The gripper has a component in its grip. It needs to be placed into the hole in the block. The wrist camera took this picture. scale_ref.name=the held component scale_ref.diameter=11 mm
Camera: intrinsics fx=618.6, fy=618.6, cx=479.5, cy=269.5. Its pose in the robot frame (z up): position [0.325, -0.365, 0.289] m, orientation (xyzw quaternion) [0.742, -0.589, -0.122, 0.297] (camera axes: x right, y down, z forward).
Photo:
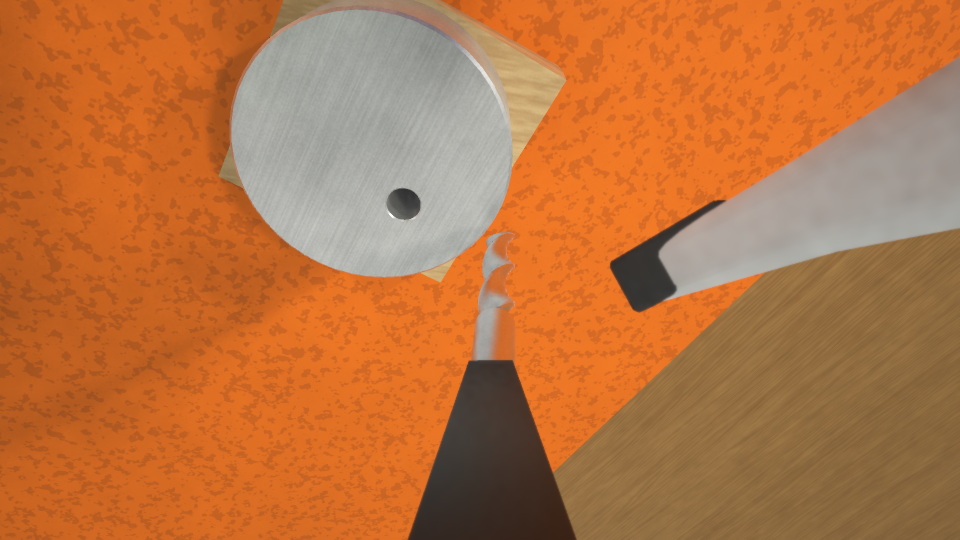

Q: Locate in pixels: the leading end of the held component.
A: x=500, y=238
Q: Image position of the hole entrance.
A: x=403, y=204
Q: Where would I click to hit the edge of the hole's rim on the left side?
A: x=386, y=202
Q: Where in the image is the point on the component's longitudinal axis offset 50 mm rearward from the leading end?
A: x=496, y=299
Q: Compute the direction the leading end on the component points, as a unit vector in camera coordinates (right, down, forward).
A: [0.05, -0.41, 0.91]
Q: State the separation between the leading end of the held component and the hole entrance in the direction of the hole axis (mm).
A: 8 mm
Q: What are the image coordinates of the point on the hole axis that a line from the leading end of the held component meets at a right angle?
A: x=400, y=214
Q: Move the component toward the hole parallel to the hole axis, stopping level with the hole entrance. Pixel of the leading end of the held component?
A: x=500, y=229
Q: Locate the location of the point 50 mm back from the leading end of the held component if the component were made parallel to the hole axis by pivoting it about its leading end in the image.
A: x=502, y=315
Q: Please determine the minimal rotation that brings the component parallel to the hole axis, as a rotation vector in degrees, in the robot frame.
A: [4, -5, 1]
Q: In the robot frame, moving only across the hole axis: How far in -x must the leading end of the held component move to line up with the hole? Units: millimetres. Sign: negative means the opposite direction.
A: 1
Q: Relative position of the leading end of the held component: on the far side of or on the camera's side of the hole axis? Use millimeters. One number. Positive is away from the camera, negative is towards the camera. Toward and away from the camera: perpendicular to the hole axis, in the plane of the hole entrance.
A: 5
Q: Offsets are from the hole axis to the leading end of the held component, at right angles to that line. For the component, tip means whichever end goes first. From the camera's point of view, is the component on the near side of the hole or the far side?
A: The far side.
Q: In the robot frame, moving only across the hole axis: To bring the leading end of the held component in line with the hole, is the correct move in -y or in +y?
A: +y
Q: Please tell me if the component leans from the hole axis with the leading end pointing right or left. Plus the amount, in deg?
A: right, 3°
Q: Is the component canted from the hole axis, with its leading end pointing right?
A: yes
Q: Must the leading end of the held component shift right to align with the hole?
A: no
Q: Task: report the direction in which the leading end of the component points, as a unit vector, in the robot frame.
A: [-0.14, -0.27, -0.95]
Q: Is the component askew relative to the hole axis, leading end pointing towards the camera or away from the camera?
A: away
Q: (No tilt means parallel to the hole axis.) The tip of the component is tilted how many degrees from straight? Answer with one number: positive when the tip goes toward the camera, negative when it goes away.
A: -6°
